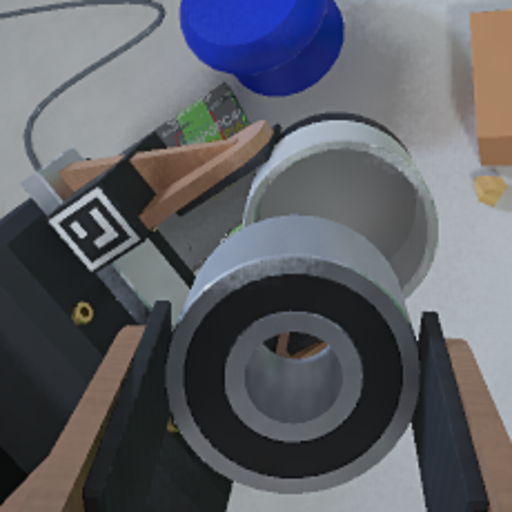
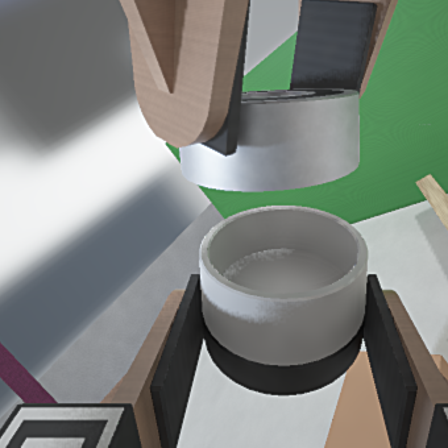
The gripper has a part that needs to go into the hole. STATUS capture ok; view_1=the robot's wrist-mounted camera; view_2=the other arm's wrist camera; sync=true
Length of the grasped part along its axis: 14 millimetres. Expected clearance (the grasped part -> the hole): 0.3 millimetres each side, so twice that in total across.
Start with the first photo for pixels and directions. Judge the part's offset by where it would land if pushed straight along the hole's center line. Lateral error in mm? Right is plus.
-8.9 mm

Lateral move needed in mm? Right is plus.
8.9 mm

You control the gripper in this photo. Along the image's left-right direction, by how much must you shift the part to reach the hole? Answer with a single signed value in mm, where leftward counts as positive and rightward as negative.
-8.9 mm

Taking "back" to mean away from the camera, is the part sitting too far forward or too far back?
too far back

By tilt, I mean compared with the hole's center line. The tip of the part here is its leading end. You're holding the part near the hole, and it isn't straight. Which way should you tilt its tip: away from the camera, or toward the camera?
toward

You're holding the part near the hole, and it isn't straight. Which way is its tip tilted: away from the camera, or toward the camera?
away
